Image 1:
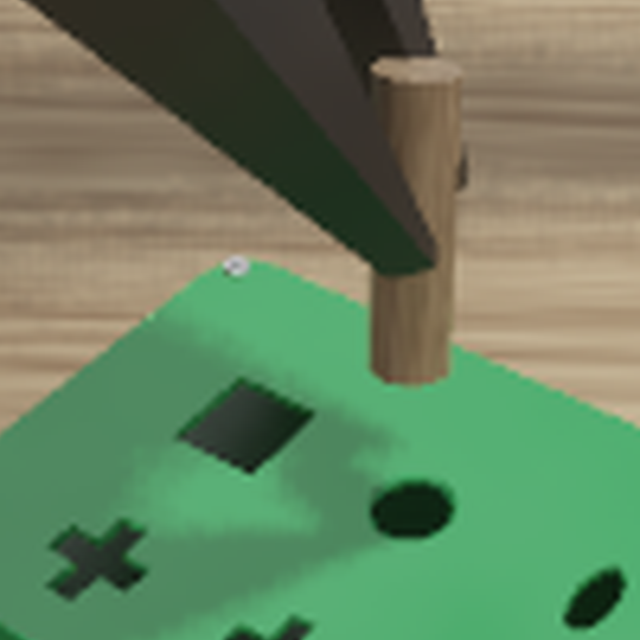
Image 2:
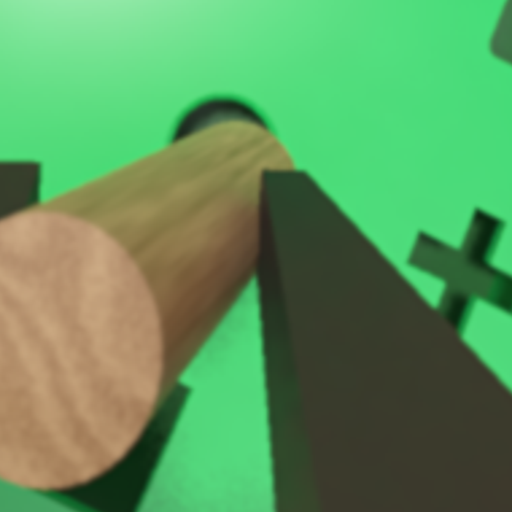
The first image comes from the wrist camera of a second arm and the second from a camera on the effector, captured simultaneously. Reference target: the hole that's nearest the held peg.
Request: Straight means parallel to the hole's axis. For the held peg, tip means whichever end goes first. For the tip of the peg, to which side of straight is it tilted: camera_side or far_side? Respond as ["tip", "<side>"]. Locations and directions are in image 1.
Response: ["tip", "camera_side"]

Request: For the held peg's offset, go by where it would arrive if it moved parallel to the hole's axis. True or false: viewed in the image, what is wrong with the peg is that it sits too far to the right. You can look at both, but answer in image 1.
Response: True

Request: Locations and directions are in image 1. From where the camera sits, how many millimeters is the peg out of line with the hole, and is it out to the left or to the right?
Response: 1.6 mm, to the right

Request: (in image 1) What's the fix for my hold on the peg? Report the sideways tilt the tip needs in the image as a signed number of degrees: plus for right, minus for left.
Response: 6°
